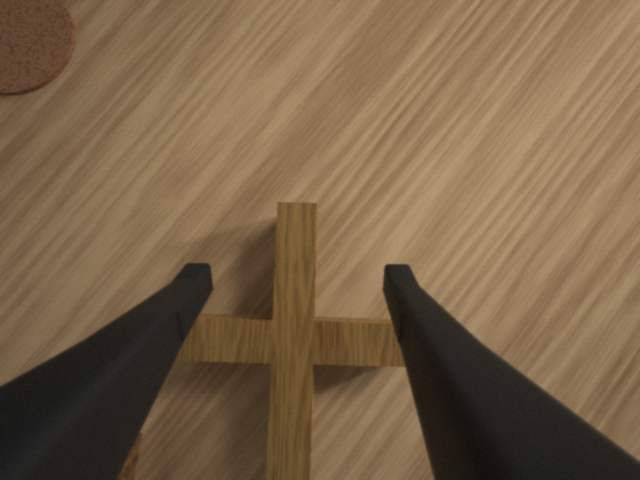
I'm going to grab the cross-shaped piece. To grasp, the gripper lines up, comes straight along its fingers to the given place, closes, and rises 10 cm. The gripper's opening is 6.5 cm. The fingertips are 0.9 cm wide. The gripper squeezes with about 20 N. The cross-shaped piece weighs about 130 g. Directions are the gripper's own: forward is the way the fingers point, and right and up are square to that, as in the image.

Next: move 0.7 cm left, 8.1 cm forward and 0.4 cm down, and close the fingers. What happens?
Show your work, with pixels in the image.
Open fingertips: (240, 217) and (350, 218)
Their height above the table: 3.0 cm
Way in: clear.
The fingers overlap it by 0.7 cm from their tips.
Width at the pads: 2.3 cm
Once gripped, the pads press on it head-on.
Weight: about 130 g
Center of mass: (295, 338)
The pads can hold that.
Answer: It's held firmly, and lifts cleanly.

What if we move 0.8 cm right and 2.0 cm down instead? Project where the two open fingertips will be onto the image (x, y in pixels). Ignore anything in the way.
(237, 321) and (399, 322)

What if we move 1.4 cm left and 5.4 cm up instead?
(151, 128) and (351, 128)
